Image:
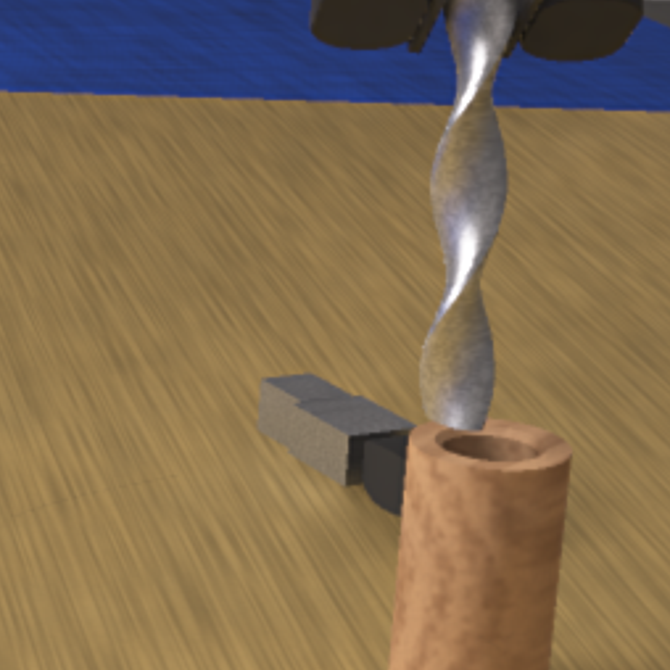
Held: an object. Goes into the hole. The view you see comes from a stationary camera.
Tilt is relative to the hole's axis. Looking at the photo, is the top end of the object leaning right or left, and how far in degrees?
Left, 2°
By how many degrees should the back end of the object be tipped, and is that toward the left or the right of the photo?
2°, toward the right.
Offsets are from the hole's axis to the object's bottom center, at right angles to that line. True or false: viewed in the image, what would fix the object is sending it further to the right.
True
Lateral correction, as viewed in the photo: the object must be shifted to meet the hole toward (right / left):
Right
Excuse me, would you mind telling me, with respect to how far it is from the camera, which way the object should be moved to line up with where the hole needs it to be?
Farther from the camera
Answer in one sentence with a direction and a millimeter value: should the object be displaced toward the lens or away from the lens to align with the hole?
It should be displaced 2.6 mm away from the lens.
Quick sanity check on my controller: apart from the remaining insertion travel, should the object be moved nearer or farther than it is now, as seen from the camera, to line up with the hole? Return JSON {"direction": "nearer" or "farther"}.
{"direction": "farther"}
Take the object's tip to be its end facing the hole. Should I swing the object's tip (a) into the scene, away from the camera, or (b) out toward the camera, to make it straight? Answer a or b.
a
